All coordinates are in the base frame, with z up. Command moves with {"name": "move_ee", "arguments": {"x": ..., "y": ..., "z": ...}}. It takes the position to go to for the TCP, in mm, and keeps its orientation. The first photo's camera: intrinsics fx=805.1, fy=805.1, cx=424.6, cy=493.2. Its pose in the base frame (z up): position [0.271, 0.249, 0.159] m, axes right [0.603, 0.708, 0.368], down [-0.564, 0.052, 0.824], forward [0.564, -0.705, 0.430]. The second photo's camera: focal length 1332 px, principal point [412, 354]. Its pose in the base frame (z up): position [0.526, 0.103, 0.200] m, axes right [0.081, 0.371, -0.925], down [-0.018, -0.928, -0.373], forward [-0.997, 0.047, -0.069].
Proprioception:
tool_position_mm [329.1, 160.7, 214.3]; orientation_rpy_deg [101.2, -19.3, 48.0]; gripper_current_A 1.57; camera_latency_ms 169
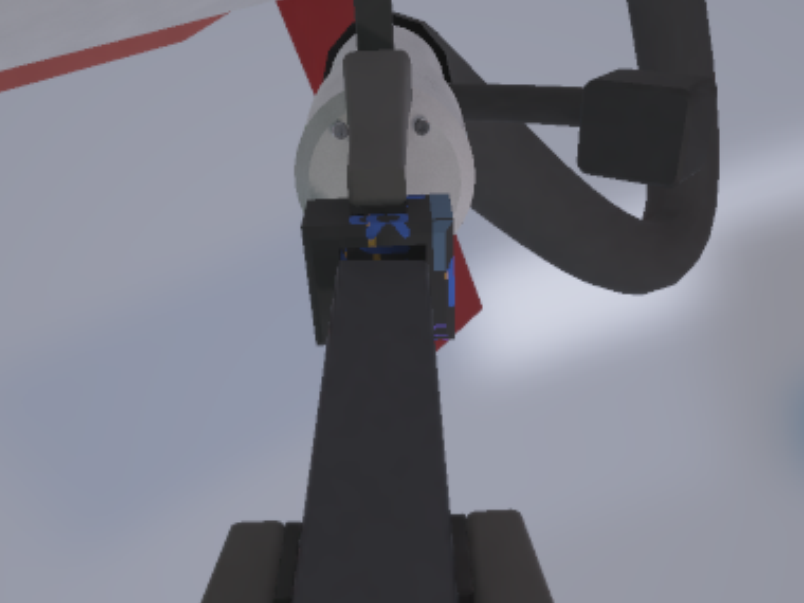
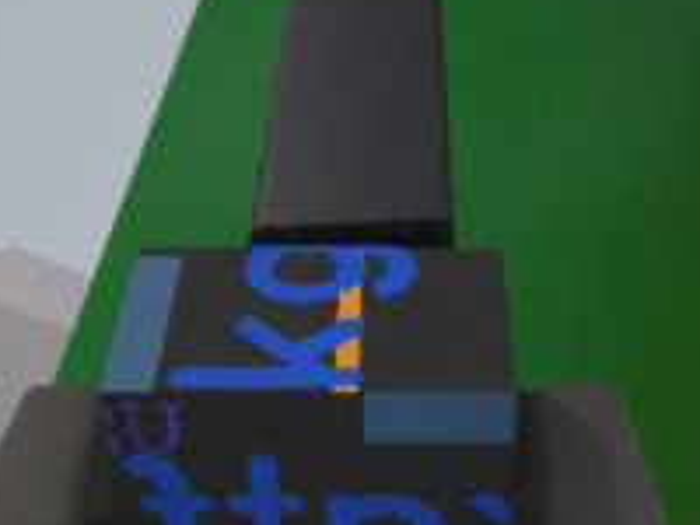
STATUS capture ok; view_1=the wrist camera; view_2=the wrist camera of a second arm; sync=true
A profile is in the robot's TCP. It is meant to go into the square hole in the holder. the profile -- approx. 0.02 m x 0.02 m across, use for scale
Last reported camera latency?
169 ms

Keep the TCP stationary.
{"name": "move_ee", "arguments": {"x": 329.1, "y": 160.7, "z": 214.3}}
